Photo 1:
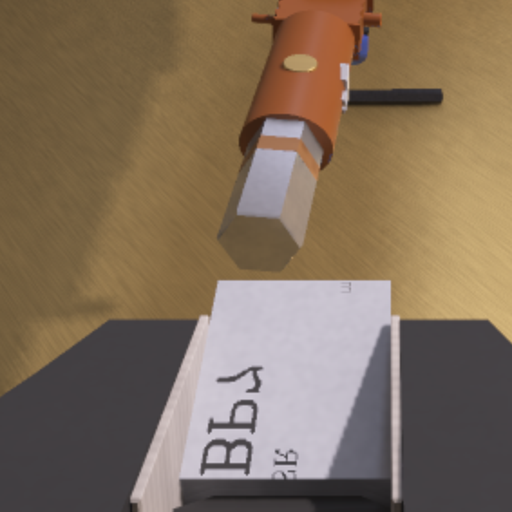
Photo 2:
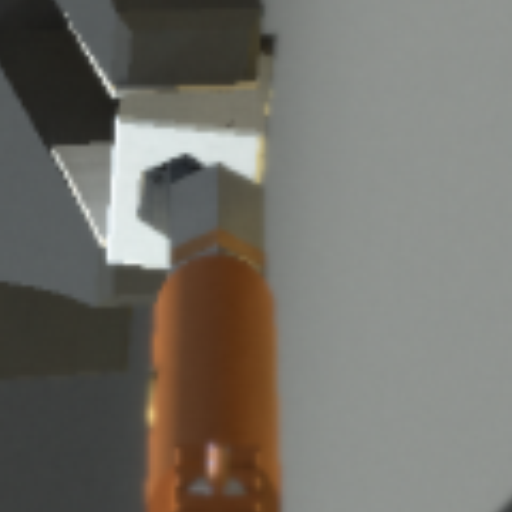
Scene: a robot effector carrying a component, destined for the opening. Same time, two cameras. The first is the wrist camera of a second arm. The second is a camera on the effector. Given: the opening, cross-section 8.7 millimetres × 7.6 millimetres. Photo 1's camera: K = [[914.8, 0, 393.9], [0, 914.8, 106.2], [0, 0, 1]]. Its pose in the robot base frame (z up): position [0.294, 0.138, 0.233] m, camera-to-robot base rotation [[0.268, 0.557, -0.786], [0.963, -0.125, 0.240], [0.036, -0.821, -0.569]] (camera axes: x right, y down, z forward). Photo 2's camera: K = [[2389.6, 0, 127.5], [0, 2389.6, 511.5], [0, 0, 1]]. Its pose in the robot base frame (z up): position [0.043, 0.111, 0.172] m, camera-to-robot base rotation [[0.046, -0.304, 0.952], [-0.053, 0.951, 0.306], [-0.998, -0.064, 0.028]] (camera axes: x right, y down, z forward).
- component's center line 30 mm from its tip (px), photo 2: [215, 425]
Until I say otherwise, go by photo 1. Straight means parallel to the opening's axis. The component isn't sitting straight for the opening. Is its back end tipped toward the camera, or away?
Away
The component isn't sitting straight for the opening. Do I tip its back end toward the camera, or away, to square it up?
Toward
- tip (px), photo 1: [258, 244]
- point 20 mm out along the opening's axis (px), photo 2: [161, 311]
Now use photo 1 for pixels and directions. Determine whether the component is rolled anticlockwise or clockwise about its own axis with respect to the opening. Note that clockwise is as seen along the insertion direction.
anticlockwise
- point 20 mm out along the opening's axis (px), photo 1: [322, 168]
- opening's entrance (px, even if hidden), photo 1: [308, 327]
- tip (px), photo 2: [216, 206]
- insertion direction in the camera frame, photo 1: [0.00, 0.60, -0.80]
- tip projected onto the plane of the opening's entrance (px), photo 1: [241, 352]
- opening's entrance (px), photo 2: [183, 200]
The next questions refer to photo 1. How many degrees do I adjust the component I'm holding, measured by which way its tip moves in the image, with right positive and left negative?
4.4°
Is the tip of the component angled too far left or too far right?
Too far left
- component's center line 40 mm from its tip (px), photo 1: [315, 41]
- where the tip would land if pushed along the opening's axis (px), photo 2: [227, 140]
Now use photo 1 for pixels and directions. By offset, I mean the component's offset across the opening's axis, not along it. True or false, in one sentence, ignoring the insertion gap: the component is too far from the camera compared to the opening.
True, it is too far from the camera.
